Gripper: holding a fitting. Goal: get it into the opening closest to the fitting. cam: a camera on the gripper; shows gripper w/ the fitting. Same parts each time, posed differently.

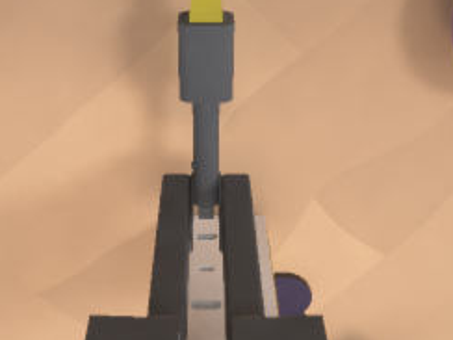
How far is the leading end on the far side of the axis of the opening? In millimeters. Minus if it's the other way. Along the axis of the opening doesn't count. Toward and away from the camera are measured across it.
0.0
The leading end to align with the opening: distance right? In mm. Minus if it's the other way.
0.0
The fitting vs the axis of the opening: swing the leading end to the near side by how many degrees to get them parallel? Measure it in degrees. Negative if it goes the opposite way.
0

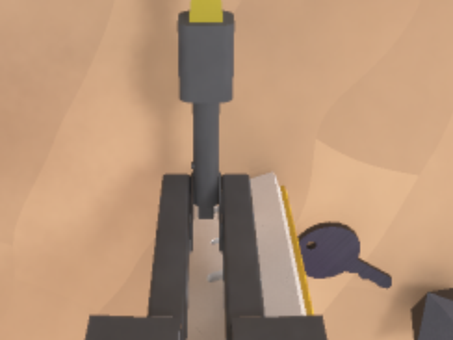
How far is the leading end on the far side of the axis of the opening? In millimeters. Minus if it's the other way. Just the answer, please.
-2.9
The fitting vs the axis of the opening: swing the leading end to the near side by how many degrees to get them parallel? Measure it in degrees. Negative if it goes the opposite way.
6
